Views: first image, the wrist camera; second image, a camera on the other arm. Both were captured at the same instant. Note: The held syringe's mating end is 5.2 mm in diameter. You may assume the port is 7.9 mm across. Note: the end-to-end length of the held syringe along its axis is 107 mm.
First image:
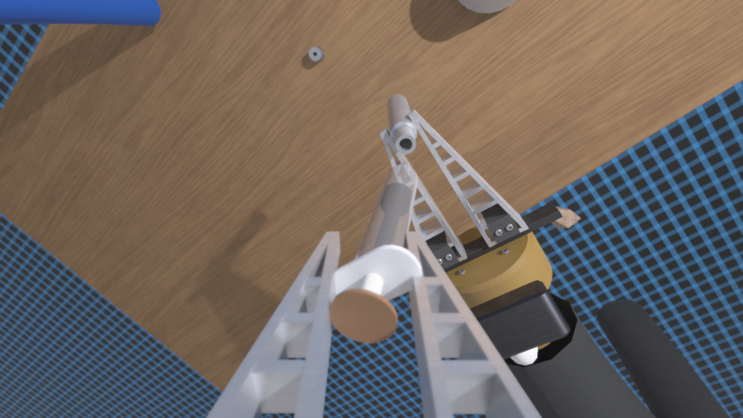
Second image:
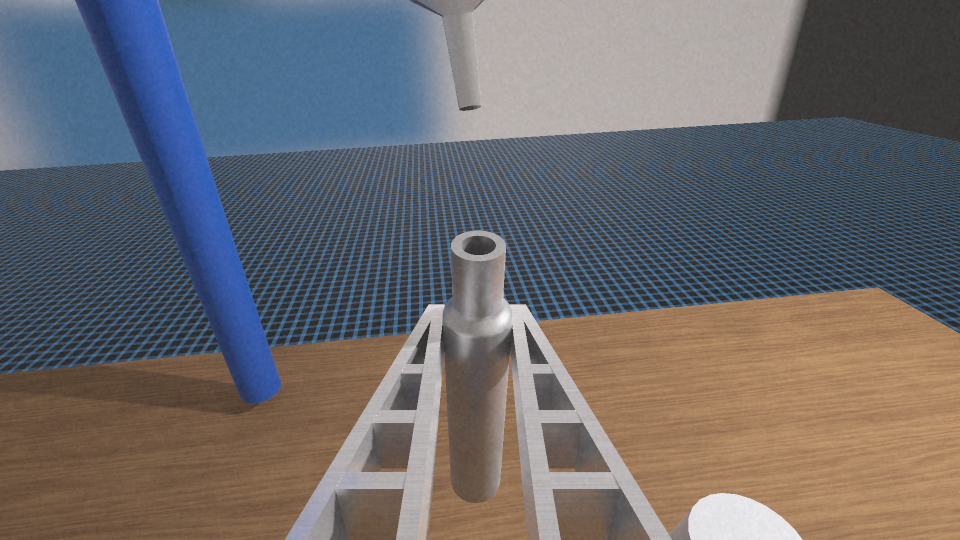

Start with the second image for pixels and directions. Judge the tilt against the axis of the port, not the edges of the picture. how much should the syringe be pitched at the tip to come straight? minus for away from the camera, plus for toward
-6.2°

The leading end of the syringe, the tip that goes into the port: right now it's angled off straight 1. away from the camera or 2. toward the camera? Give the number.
2

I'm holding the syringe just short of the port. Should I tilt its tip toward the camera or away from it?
Away from the camera.

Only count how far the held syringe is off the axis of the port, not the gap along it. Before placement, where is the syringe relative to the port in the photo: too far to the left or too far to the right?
It's too far to the left.

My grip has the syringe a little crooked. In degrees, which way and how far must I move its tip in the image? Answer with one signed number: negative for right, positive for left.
8.4°

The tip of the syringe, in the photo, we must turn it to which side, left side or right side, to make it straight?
left

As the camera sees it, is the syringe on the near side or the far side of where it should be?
the far side
